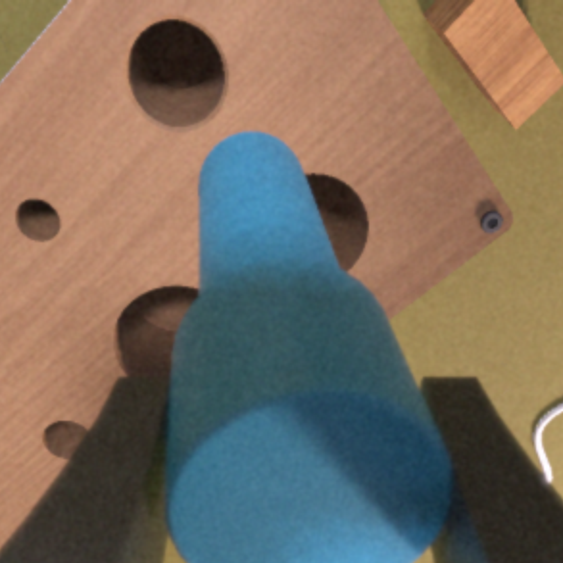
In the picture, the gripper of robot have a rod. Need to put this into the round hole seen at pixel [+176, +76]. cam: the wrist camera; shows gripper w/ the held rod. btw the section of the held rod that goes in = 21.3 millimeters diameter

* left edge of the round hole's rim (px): (127, 77)
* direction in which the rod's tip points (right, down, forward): [-0.10, -0.63, 0.77]
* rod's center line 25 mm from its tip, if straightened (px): (260, 232)
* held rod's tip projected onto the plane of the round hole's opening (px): (242, 138)
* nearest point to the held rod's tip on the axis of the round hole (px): (172, 114)
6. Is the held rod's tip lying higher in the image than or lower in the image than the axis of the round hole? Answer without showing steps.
lower
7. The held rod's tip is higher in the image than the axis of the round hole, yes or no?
no
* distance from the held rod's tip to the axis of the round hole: 19.7 mm
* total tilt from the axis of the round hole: 0 degrees
